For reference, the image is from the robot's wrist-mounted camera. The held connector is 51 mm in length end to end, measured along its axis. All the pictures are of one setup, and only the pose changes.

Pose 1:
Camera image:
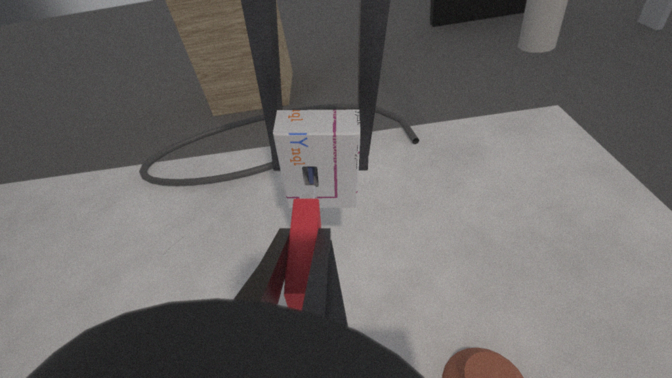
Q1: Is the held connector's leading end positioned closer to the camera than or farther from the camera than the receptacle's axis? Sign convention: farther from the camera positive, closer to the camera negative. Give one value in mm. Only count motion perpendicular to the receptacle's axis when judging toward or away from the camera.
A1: 0
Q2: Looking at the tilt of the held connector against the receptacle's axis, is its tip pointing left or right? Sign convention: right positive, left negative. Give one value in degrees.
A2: 0
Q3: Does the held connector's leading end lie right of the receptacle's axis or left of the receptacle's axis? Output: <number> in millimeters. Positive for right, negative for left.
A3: 0
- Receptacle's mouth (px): (310, 177)

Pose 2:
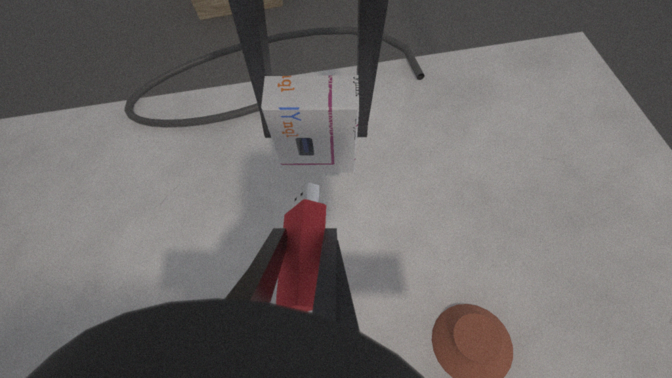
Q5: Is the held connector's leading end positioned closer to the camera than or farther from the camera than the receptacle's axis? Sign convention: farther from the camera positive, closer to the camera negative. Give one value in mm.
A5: 8
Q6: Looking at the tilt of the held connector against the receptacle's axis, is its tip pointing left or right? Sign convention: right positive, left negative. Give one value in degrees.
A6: 1
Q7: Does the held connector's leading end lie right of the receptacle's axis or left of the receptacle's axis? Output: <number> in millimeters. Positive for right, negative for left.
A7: 1
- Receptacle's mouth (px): (305, 147)

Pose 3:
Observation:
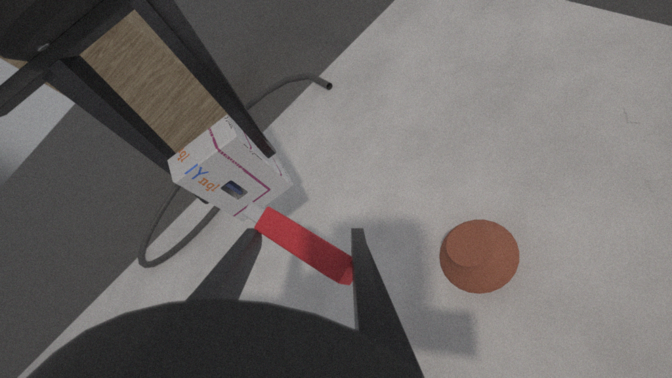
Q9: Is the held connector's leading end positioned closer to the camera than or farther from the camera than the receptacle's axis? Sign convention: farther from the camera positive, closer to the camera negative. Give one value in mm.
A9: -14
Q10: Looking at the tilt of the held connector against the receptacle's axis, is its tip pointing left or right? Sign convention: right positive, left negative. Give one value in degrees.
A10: -29
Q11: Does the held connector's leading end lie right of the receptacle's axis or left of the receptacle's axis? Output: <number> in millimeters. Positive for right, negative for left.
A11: 5
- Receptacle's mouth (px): (234, 190)
